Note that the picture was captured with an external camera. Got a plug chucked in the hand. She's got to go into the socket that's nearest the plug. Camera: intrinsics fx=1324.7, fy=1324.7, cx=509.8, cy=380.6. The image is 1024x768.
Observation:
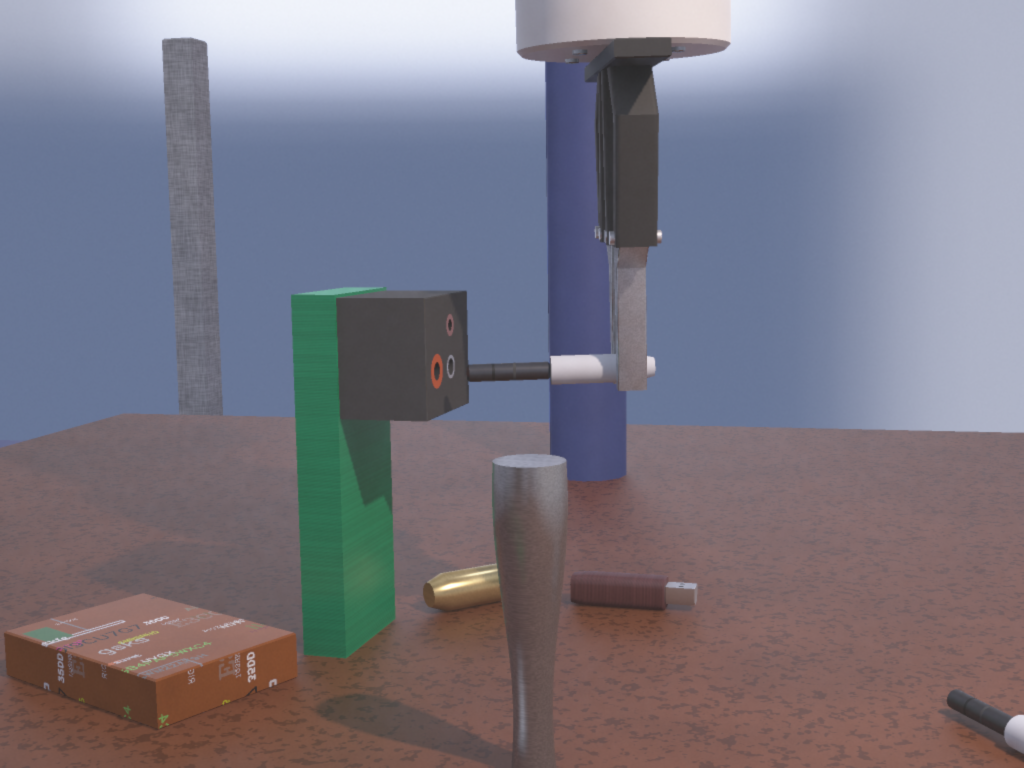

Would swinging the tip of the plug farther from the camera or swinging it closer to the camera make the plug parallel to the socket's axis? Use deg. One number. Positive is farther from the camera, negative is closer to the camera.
18
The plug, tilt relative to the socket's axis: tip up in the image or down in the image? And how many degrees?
down, 3°
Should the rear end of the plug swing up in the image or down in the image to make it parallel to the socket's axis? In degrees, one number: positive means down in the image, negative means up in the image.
3
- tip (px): [466, 373]
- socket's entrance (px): [436, 371]
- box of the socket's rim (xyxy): [433, 362, 440, 380]
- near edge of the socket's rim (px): [433, 371]
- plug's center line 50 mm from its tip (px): [606, 368]
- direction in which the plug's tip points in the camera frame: [-1.00, 0.04, -0.03]
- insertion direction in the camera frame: [-0.96, -0.02, 0.28]
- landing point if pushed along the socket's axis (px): [438, 372]
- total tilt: 18°
